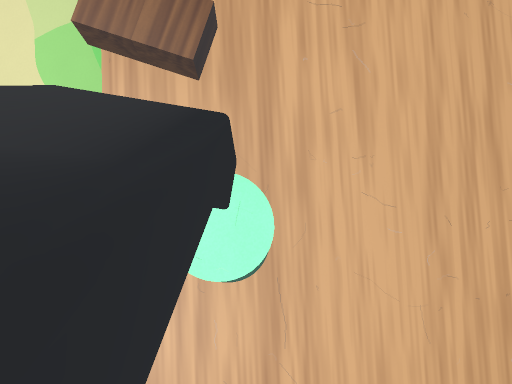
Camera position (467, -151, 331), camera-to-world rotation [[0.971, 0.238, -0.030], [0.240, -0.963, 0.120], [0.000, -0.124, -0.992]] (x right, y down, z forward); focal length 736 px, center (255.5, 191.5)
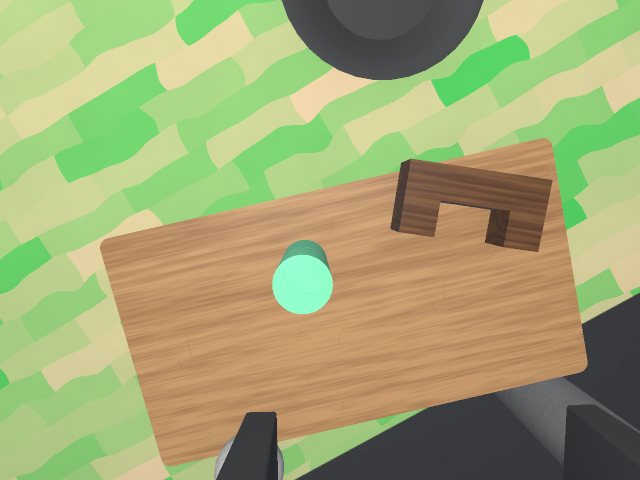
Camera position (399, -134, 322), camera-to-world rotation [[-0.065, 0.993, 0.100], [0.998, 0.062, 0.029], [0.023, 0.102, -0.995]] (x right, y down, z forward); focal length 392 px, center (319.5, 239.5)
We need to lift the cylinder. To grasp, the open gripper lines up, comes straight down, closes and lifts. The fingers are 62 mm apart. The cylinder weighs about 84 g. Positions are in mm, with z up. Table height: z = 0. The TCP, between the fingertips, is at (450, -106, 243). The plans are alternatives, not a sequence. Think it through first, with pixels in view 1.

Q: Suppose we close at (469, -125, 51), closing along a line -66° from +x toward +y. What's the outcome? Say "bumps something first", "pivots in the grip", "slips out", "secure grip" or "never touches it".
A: Open fingertips: (264, 139) and (294, 299)
Their height above the table: 51 mm
Way in: clear.
The fingers overlap it by 38 mm from their tips.
They meet a corner or a slope.
That's too steep for friction to hold.
Answer: slips out

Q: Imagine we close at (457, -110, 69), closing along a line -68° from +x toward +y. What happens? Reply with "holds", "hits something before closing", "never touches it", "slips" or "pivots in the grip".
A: Open fingertips: (244, 83) and (268, 251)
Their height above the table: 69 mm
Way in: a finger hits the cylinder at (269, 249).
Answer: hits something before closing

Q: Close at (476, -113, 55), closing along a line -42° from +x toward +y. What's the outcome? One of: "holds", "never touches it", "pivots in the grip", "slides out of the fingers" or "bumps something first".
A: Open fingertips: (257, 123) and (349, 258)
Their height above the table: 55 mm
Way in: clear.
Between the pads: nothing. They close 7 mm to the side of it.
Answer: never touches it
